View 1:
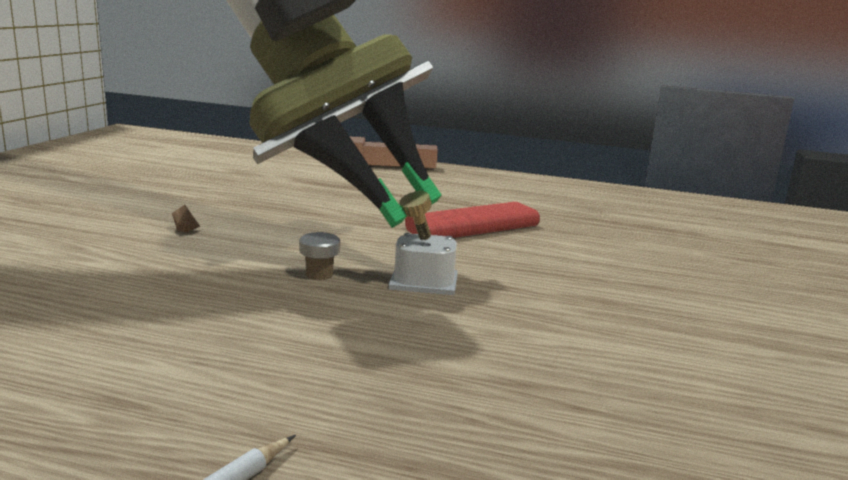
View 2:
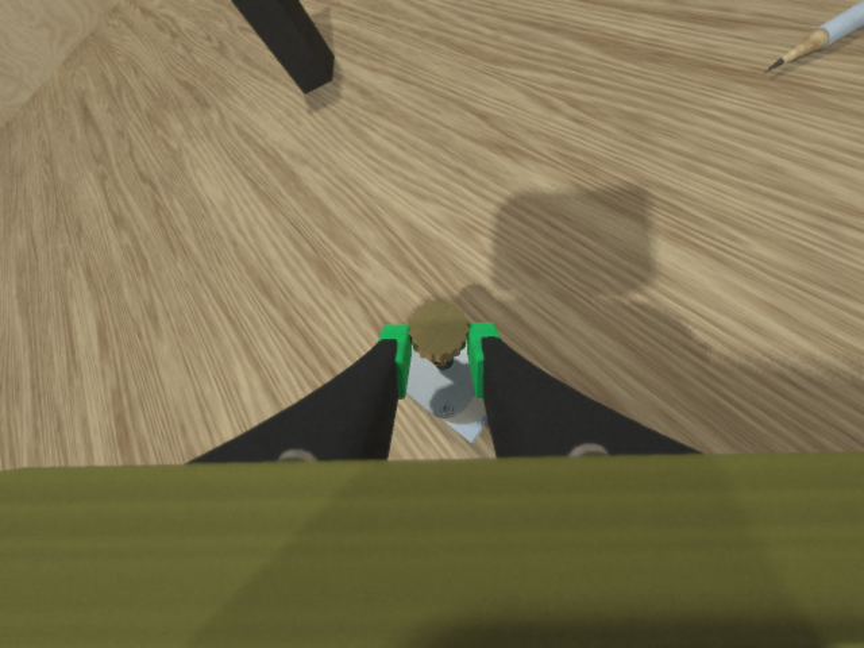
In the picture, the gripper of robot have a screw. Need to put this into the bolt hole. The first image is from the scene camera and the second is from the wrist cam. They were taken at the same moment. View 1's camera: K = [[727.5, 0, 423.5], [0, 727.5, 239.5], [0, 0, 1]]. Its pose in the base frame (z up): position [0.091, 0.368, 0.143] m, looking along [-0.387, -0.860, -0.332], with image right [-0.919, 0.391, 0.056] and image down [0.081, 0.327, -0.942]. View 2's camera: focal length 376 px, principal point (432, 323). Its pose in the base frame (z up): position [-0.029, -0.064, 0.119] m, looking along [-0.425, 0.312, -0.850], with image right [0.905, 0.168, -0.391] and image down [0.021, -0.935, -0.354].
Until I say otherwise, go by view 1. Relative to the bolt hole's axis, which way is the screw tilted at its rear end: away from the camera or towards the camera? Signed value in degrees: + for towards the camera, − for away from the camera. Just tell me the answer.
14
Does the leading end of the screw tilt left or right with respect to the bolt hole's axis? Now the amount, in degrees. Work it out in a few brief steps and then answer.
Leading end at (425, 237)
20 mm back along its center line: (417, 210)
If it were straight, that would be at (427, 207)
The difference has a component of 9.3 px left
At about 1.6 px/mm, that's 9.3 / 1.6 = 5.8 mm
Its rear end leans asin(5.8 / 20) = 17° that way, so its leading end points right
Final answer: right, 17°
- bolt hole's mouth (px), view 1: (424, 244)
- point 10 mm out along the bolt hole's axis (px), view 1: (425, 229)
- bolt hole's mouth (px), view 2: (443, 360)
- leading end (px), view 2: (439, 356)
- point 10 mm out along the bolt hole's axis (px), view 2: (434, 352)
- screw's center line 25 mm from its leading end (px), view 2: (438, 331)
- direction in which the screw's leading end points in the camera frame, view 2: [0.02, 0.41, 0.91]
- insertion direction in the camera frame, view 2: [0.39, 0.35, 0.85]
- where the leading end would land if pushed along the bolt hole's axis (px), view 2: (443, 360)
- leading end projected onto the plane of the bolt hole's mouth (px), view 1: (424, 244)
